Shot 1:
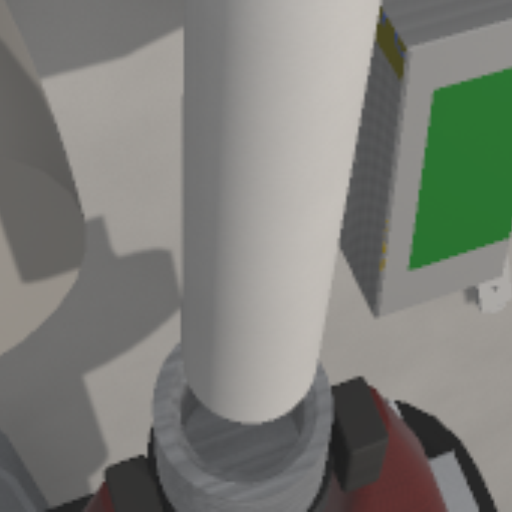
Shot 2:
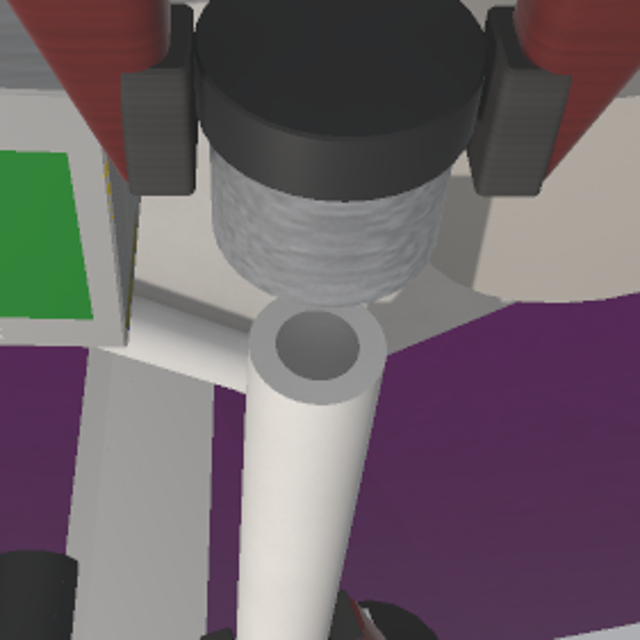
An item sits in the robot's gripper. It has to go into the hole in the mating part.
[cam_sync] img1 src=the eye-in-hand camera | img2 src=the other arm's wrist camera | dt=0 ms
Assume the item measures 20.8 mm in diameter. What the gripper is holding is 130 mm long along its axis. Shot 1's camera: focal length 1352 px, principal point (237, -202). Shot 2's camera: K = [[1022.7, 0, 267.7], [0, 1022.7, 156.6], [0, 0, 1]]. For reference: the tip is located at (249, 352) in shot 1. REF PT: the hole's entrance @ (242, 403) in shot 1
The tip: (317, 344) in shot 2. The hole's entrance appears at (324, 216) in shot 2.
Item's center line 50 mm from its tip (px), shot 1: (264, 184)
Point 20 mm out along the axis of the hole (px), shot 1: (244, 352)
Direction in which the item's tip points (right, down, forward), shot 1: [-0.03, 0.71, 0.70]
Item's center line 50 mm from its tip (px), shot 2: (298, 501)
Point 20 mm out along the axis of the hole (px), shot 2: (316, 306)
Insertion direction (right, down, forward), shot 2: [0.02, -0.71, -0.71]
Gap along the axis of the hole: 26.0 mm
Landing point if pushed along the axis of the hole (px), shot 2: (328, 231)
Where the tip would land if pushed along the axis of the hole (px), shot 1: (246, 419)
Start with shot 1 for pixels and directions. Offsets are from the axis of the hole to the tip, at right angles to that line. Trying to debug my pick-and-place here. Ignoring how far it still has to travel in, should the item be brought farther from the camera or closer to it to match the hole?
Farther
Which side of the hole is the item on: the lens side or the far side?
the lens side
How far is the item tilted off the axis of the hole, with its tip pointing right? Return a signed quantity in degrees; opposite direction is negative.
-1
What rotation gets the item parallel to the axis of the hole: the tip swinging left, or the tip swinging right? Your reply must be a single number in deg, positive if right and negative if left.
1
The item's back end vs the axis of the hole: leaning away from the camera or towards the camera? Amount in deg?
0°
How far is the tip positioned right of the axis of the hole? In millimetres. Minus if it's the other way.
0.7
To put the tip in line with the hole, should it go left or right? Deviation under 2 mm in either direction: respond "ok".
ok
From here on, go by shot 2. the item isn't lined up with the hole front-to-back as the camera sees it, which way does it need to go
back, away from the camera
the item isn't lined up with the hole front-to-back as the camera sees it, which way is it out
forward, toward the camera
